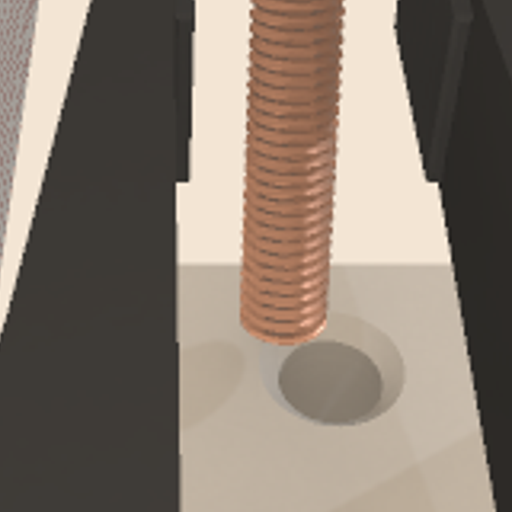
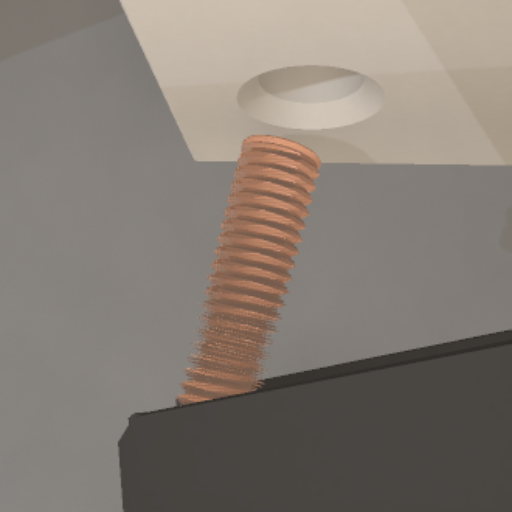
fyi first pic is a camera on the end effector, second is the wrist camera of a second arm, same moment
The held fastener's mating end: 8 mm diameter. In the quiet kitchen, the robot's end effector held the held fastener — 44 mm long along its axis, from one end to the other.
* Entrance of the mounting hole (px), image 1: (331, 366)
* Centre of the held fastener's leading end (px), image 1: (283, 321)
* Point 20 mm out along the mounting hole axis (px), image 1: (349, 195)
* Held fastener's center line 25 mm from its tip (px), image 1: (295, 61)
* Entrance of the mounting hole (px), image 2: (310, 101)
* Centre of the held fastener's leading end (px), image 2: (282, 151)
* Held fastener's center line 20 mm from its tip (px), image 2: (230, 355)
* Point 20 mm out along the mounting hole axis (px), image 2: (307, 327)
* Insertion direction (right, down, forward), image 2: [0.01, -1.00, 0.03]
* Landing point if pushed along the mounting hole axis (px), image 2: (282, 120)
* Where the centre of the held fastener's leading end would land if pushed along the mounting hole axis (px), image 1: (281, 345)
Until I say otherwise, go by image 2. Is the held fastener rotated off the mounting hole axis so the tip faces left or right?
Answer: Right
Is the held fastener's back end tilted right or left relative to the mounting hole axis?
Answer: Left
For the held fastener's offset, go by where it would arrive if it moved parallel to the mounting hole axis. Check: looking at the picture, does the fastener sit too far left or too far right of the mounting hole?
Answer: Too far left
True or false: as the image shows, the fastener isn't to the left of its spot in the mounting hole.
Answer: False
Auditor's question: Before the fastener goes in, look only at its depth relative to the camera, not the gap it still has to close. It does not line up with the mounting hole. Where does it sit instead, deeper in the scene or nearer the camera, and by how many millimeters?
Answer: Deeper in the scene, 4.3 mm
